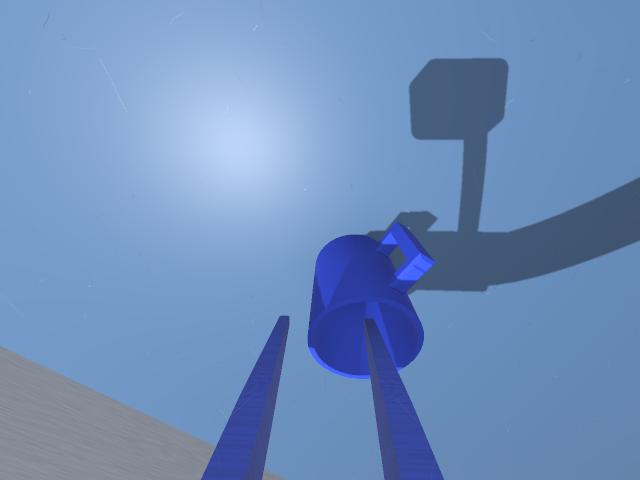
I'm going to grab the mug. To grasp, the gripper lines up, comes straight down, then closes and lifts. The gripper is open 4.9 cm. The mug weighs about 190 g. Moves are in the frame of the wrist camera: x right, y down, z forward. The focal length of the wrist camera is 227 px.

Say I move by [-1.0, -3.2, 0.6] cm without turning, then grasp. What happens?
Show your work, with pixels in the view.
Open fingertips: [276, 268] and [347, 270]
Their height above the table: 5.7 cm
Way in: a finger hits the mug at [359, 296].
Answer: A finger hits the mug on the way in.
